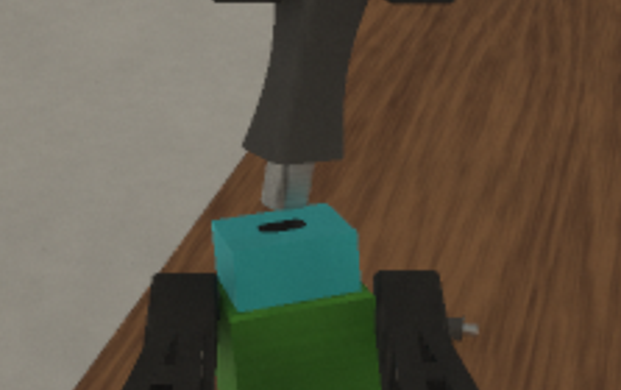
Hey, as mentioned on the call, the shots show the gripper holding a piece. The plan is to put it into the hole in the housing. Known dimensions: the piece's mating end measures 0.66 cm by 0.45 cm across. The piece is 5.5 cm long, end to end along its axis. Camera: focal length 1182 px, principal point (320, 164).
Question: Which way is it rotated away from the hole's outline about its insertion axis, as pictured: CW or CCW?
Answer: CCW

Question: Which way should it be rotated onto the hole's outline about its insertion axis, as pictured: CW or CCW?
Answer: CW

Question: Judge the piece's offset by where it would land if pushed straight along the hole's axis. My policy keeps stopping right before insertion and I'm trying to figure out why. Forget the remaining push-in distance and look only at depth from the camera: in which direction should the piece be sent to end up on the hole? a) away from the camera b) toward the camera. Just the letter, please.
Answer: a

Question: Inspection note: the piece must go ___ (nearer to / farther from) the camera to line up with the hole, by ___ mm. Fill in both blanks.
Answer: Farther from, 3.2 mm

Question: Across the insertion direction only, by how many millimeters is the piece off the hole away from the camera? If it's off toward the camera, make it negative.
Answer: -3.2 mm

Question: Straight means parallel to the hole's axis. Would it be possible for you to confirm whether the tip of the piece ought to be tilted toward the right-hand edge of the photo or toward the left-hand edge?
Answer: It ought to be tilted toward the right-hand edge.
